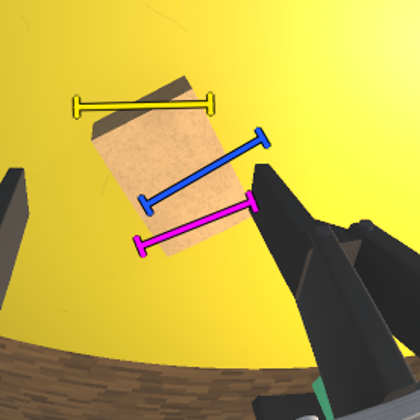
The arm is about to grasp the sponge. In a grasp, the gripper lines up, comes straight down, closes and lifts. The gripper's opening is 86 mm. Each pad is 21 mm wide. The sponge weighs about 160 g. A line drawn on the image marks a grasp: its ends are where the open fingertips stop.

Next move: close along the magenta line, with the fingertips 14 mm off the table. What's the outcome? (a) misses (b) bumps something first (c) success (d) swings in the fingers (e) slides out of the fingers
c
